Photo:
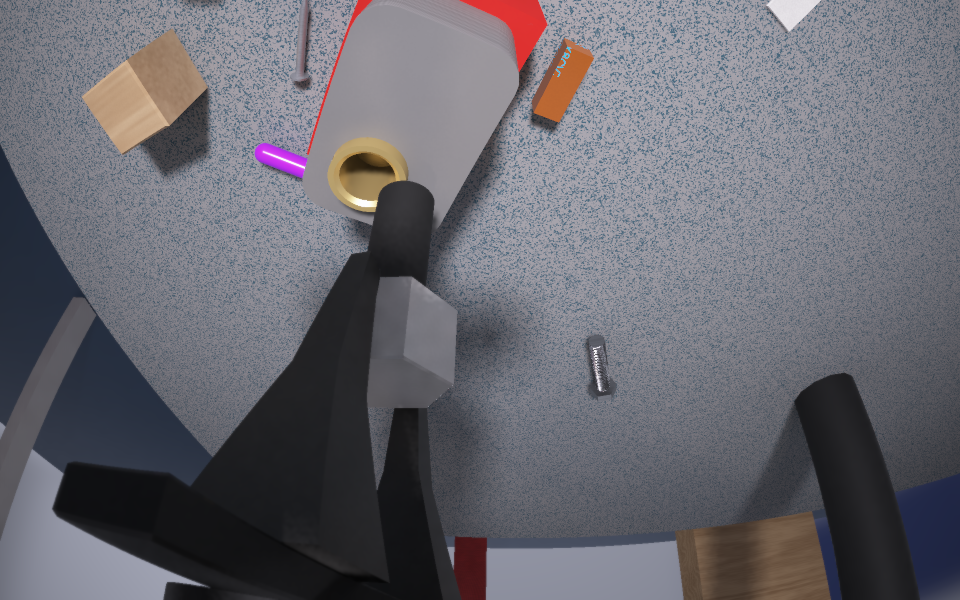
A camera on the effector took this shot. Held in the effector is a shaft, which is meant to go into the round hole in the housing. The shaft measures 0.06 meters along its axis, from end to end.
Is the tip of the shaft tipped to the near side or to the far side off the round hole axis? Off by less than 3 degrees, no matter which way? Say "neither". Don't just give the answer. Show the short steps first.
If it were straight, the shaft would be seen about 37° from end-on
It's seen about 46° from end-on
Its back end leans 46 - 37 = 9° to the far side, so its tip points to the near side
So: Near side

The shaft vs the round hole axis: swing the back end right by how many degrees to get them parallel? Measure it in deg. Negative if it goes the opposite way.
-3

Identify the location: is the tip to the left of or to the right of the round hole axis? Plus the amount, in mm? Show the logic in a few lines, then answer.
Tip at (407, 196), round hole at (366, 180)
Gap along the axis ≈ 12.8 mm
Pushed straight in, it lands at (412, 172)
Its miss has a component of 42.1 px right
Scale that way ≈ 3.08 px/mm
Offset = 42.1 / 3.08 = 13.7 mm
So: 13.7 mm right

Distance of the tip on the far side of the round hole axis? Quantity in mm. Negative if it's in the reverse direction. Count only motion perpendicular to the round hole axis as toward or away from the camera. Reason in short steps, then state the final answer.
Tip at (407, 196), round hole at (366, 180)
Gap along the axis ≈ 12.8 mm
Pushed straight in, it lands at (412, 172)
Its miss has a component of 19.3 px to the near side
Scale that way ≈ 2.53 px/mm
Offset = 19.3 / 2.53 = 7.6 mm
So: -7.6

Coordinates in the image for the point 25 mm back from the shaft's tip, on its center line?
(396, 262)

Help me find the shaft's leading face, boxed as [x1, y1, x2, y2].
[386, 180, 428, 210]

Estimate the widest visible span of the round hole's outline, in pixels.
58

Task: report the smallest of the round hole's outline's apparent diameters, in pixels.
47

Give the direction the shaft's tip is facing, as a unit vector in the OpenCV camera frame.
[0.02, -0.84, 0.54]

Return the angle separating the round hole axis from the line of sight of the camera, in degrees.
36

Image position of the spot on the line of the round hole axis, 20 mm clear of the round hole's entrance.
(353, 218)

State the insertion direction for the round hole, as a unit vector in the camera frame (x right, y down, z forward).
[0.02, -0.74, 0.67]

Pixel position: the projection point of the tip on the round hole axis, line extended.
(358, 203)
